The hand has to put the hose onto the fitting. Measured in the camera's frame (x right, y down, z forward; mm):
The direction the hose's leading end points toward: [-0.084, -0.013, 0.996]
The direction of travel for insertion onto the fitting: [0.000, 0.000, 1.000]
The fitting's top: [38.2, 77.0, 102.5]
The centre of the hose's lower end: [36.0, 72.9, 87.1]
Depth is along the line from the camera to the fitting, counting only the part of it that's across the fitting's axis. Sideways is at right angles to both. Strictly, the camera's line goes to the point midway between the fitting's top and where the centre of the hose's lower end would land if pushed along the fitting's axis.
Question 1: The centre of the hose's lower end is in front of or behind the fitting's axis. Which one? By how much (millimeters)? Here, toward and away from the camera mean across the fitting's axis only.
4.6 mm in front
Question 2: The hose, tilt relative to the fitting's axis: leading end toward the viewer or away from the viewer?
toward
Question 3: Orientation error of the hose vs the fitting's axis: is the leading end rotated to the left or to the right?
left
